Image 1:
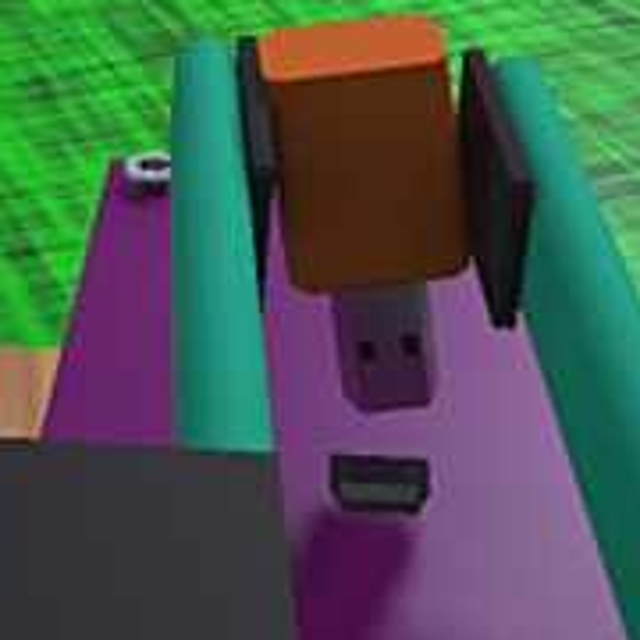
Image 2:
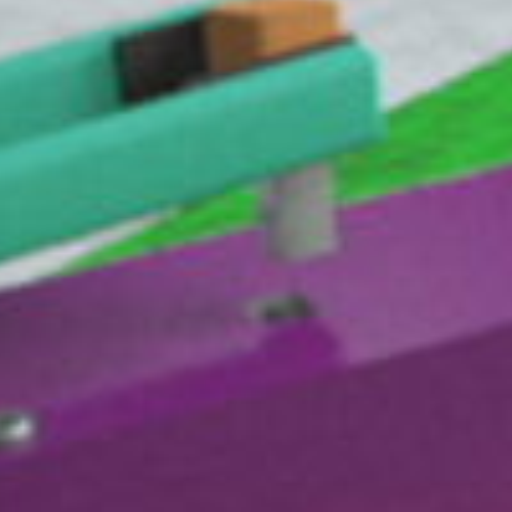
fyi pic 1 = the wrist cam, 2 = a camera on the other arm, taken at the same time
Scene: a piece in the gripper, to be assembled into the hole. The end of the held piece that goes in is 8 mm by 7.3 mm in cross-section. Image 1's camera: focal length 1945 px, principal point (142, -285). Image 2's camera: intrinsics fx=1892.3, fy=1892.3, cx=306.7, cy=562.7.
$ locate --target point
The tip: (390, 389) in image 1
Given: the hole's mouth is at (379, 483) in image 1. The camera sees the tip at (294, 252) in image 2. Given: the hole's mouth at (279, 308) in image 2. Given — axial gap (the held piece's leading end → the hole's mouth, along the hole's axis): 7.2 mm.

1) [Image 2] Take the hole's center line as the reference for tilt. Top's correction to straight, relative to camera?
8° toward the camera.
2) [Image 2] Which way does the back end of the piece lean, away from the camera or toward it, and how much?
Away from the camera, 8 degrees.
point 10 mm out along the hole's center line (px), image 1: (381, 375)
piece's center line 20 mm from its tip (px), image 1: (364, 163)
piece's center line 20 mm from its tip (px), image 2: (278, 89)
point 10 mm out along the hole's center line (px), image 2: (271, 233)
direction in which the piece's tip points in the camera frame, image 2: [0.09, 0.91, 0.39]
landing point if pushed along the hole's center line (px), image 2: (300, 305)
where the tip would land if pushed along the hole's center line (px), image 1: (389, 466)
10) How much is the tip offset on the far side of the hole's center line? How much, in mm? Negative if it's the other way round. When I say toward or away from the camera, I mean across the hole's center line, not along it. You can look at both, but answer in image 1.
+2.5
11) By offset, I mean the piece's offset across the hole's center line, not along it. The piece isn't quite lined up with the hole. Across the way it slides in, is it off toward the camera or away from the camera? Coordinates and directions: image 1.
away
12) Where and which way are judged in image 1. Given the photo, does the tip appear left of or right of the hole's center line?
right
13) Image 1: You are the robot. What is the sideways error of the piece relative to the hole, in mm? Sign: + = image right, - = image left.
+0.8 mm
